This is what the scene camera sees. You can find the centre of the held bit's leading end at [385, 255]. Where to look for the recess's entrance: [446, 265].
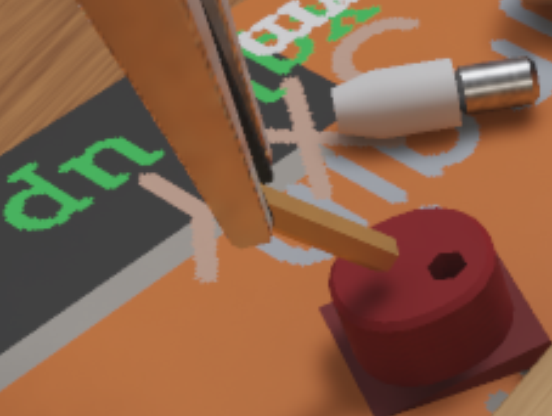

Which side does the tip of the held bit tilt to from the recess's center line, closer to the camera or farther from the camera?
farther
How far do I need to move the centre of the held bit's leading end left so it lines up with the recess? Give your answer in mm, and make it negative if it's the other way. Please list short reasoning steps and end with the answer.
Tip at [385, 255], recess at [446, 265]
Gap along the axis ≈ 4.3 mm
Pushed straight in, it lands at [393, 275]
Its miss has a component of 53.8 px left
Scale that way ≈ 6.8 px/mm
Offset = 53.8 / 6.8 = 7.9 mm
=> -7.9
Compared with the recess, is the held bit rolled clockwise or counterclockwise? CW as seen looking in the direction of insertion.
clockwise
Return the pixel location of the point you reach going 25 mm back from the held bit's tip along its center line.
[272, 210]
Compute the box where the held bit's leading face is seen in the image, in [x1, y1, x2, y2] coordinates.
[370, 238, 400, 272]
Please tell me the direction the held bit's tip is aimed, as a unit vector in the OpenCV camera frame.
[0.53, 0.23, 0.82]
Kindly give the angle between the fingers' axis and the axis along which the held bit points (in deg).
33°
